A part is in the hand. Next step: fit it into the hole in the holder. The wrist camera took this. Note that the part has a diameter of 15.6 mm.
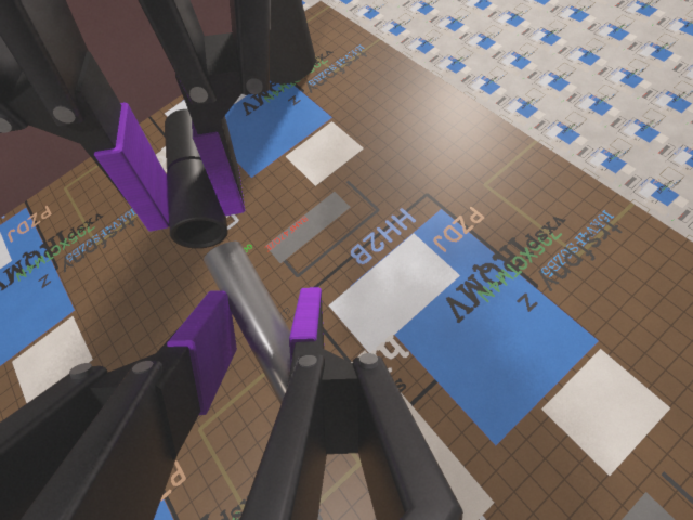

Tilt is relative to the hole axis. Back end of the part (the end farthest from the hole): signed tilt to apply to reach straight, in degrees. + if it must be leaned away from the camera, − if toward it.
-9°
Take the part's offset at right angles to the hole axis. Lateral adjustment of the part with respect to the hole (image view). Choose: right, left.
Left
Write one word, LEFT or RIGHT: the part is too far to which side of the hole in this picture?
RIGHT
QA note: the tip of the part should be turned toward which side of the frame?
Right
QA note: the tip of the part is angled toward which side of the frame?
Left
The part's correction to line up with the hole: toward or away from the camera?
Toward
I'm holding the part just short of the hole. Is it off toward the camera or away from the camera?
It's off away from the camera.
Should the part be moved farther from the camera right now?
No
